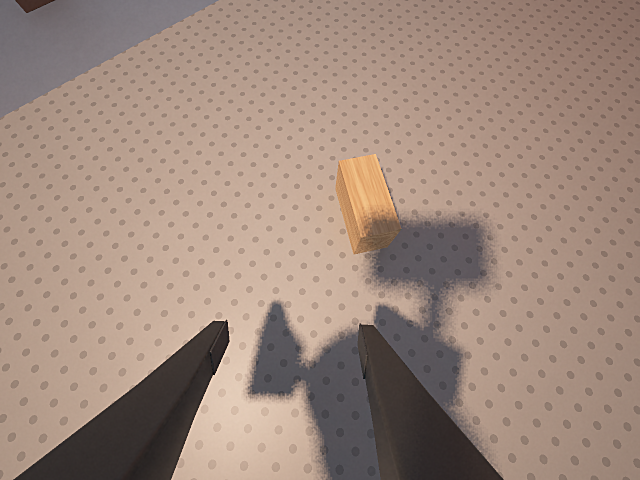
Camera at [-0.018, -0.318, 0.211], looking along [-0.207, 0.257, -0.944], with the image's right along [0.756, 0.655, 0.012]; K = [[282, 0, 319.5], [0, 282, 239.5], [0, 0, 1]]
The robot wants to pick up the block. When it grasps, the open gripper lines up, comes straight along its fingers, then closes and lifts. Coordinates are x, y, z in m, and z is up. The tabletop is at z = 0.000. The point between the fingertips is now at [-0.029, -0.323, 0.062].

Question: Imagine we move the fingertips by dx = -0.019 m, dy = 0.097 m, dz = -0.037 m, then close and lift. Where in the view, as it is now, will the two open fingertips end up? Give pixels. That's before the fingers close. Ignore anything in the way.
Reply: [324, 207] and [413, 210]

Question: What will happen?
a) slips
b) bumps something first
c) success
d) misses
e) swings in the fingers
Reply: c

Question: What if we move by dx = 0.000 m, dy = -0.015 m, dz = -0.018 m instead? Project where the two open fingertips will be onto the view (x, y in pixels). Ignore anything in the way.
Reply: [217, 353] and [336, 356]

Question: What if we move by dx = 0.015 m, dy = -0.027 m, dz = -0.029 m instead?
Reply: [226, 388] and [342, 391]

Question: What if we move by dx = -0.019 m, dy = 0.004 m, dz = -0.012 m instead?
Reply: [217, 301] and [334, 304]

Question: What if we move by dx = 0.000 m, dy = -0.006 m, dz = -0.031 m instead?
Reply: [236, 340] and [344, 342]

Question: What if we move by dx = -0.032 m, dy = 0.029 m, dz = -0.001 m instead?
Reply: [227, 249] and [344, 252]

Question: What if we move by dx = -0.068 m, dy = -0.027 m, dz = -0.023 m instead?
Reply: [130, 289] and [237, 292]

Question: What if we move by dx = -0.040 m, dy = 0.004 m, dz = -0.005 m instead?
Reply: [186, 275] and [304, 278]
